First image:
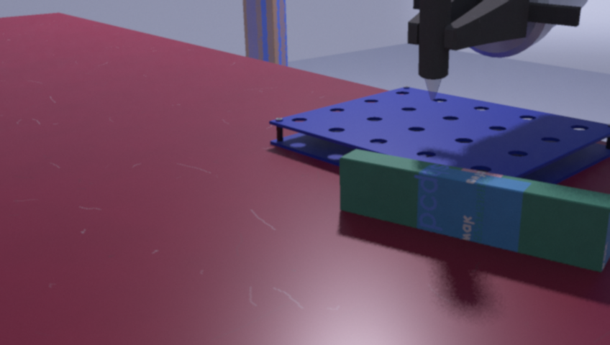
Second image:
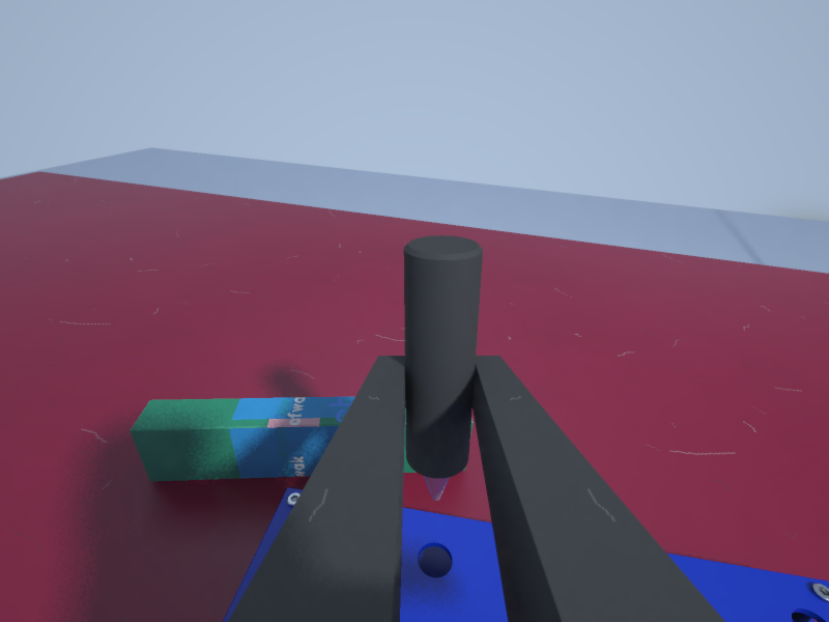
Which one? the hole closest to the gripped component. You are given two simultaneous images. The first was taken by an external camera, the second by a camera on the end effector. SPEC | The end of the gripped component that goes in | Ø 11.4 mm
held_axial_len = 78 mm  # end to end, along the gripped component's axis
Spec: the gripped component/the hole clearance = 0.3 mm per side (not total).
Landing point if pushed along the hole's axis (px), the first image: (430, 154)
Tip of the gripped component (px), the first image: (432, 100)
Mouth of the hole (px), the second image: (435, 559)

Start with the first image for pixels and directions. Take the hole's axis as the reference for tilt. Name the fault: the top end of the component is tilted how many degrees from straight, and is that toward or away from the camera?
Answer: 7 degrees toward the camera

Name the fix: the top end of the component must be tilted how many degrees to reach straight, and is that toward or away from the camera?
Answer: 7 degrees away from the camera
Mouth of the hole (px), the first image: (426, 154)
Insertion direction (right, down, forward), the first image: [0.02, 0.94, 0.33]
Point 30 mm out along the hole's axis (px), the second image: (442, 505)
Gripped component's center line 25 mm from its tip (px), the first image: (433, 60)
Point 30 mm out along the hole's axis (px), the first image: (427, 108)
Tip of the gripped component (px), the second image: (436, 497)
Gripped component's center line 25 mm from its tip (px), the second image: (437, 431)
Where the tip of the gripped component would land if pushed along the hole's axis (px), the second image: (428, 562)

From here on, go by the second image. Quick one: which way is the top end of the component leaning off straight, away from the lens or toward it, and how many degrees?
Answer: Away from the lens, 6°

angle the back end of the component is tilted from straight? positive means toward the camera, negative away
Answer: -6°
